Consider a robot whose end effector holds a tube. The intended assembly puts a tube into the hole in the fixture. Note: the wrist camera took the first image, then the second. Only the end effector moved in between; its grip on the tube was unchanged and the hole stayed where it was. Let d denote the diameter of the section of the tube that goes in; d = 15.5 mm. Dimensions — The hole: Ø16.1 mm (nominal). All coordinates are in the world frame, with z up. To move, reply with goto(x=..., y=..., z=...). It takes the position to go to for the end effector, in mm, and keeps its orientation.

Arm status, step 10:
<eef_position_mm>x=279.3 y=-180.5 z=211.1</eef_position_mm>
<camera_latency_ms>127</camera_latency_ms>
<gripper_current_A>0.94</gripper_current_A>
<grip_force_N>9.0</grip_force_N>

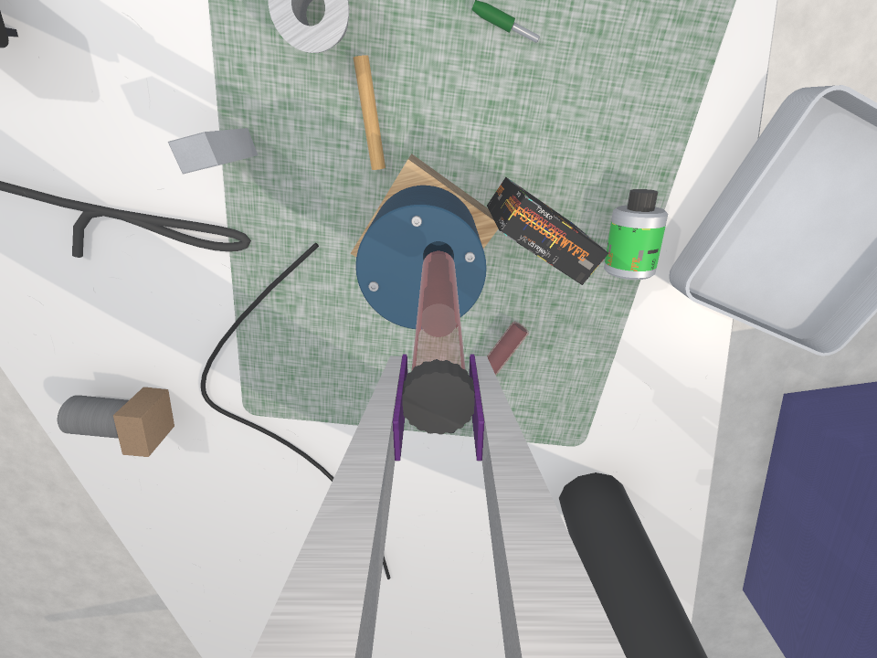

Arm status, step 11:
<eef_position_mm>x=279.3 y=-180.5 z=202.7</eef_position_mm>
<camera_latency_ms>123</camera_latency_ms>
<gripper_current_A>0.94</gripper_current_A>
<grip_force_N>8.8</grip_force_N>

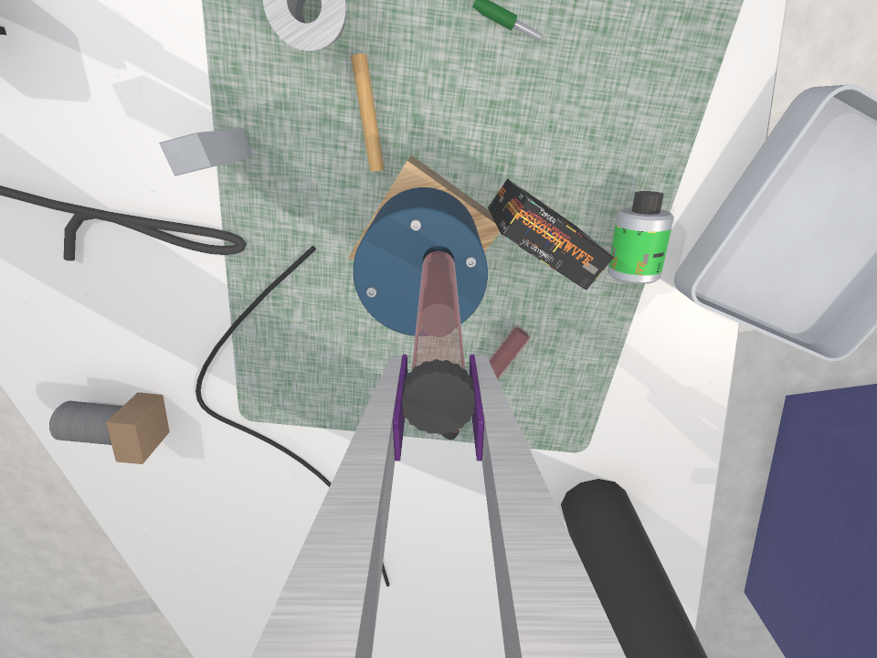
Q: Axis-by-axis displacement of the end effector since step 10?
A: x=0.0 y=0.0 z=-8.4
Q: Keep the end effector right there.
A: goto(x=279.3, y=-180.5, z=202.7)
